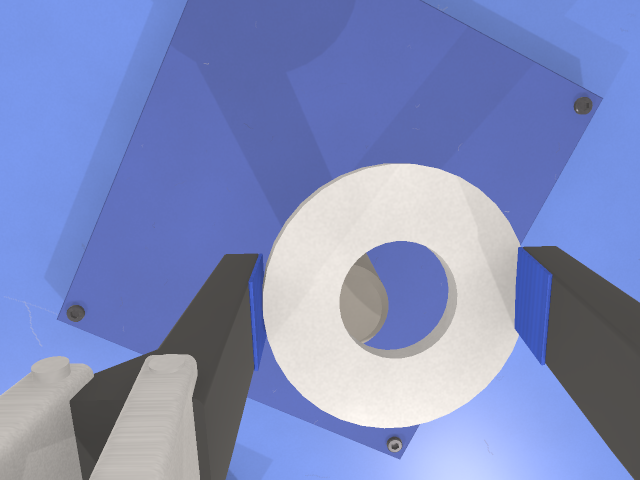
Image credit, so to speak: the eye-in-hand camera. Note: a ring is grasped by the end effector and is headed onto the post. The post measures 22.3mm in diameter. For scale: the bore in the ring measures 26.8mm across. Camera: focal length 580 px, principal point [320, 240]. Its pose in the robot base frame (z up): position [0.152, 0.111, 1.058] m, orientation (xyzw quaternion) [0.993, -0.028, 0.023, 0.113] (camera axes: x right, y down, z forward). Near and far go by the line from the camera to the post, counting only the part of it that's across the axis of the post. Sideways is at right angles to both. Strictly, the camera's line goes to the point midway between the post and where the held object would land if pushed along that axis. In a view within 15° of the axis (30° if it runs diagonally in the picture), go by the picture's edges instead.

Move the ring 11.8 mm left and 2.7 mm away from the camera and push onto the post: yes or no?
No. Swing the ring's tail end 6° left, pivoting on its leading end. Then make that move, and slide it straight on.
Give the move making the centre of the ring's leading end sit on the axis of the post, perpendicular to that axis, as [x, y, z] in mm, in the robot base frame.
[-10.3, -6.4, 0.0]
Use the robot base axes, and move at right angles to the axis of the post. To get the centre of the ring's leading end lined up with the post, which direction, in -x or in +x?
-x
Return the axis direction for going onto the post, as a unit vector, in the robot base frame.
[0.00, 0.00, -1.00]
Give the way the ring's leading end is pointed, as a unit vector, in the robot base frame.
[-0.08, -0.06, -0.99]
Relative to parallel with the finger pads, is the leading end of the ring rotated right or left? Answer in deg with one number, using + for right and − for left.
-9
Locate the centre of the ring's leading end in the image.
[392, 294]
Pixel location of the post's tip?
[345, 309]
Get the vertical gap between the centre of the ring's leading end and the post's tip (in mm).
9.6
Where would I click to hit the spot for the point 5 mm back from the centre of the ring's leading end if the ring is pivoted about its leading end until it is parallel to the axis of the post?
[396, 301]
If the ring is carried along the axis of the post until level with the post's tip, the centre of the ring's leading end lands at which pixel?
[385, 282]
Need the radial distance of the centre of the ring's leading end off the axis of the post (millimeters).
12.1
